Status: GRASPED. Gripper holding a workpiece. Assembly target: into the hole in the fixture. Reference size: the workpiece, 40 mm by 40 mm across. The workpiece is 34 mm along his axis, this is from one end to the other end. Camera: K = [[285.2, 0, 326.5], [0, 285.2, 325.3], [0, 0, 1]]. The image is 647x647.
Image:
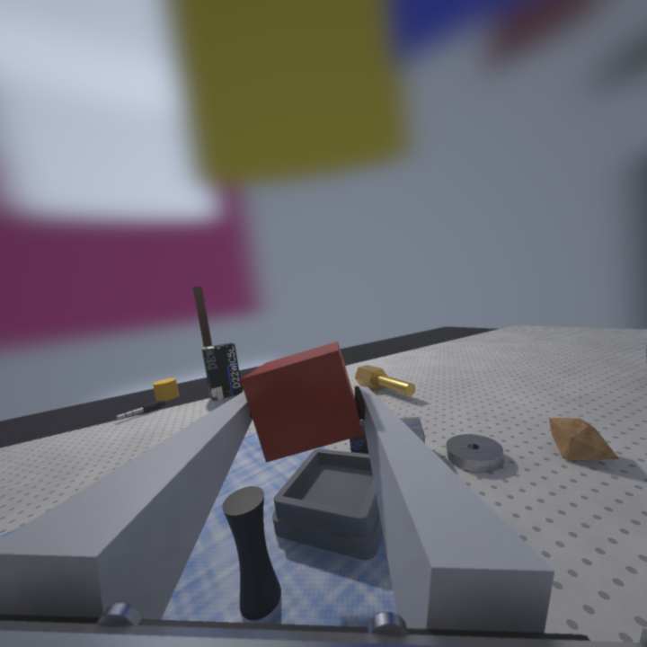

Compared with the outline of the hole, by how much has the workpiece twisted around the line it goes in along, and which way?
Anticlockwise, 23°.
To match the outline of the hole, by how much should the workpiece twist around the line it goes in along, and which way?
Clockwise, 23°.
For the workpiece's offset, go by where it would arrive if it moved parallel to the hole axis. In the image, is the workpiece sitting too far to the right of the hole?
No
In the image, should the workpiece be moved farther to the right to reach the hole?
Yes
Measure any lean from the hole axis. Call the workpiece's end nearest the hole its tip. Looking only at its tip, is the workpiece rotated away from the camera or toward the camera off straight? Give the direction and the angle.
Toward the camera, 4°
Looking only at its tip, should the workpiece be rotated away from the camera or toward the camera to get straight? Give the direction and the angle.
Away from the camera, 4°
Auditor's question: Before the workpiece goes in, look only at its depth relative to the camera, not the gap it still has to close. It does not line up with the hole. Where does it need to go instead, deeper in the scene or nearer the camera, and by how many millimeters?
Deeper in the scene, 25.3 mm
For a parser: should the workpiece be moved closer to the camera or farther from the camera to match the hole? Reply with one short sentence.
It should be moved farther from the camera.
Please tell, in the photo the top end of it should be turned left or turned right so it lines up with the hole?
right
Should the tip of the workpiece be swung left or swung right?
It should be swung left.
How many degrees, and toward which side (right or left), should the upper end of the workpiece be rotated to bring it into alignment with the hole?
9° to the right
